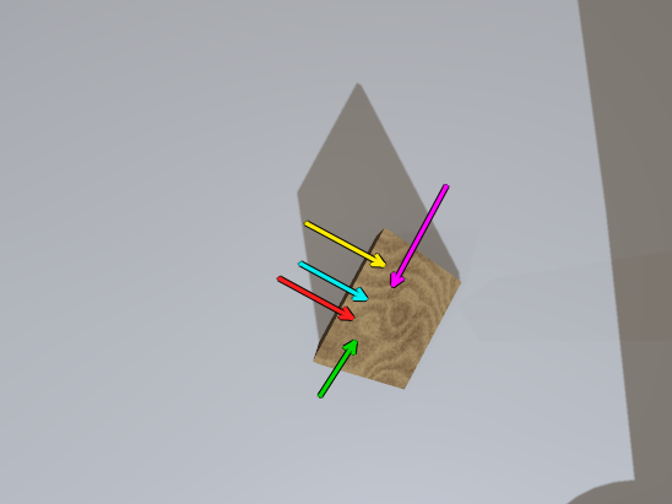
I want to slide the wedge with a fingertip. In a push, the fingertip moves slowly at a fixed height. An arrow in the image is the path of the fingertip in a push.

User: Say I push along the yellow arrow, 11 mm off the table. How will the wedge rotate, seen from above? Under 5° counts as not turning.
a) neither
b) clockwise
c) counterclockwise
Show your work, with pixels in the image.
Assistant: The push goes from [306, 223] to [383, 264].
In the image, it goes mostly right.
The center of mass is at [380, 307].
The push's line passes above the center of mass.
Pushing right, above the center of mass, turns it clockwise.
Answer: b
